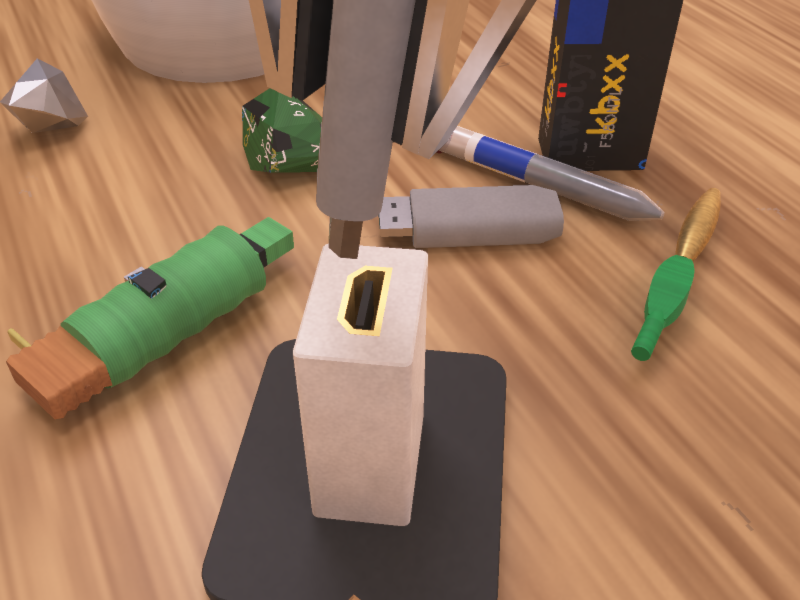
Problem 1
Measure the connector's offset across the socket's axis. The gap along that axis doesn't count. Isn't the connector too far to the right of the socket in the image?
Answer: No

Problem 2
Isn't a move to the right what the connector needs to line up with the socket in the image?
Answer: Yes

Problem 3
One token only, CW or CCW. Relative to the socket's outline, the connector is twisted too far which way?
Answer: CCW

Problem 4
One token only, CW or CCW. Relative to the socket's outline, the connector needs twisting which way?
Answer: CW

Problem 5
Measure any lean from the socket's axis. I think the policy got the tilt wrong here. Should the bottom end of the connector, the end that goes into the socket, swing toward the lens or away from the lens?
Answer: toward

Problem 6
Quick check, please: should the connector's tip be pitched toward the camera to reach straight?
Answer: Yes

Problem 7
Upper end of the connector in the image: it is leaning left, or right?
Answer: right
